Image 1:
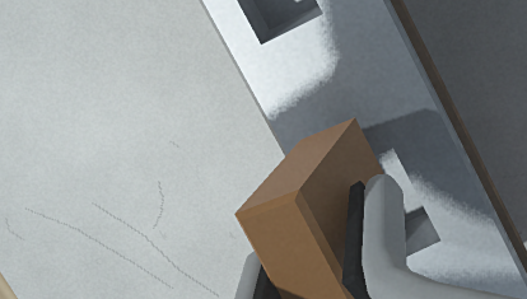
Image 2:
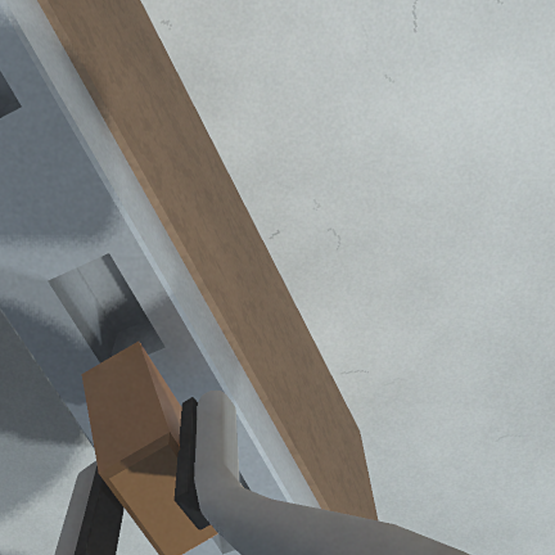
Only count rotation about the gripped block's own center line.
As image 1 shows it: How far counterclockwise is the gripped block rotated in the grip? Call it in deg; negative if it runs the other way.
-8

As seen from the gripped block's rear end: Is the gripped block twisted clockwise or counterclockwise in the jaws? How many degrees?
Clockwise, 8°

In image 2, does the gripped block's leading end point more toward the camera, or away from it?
Away
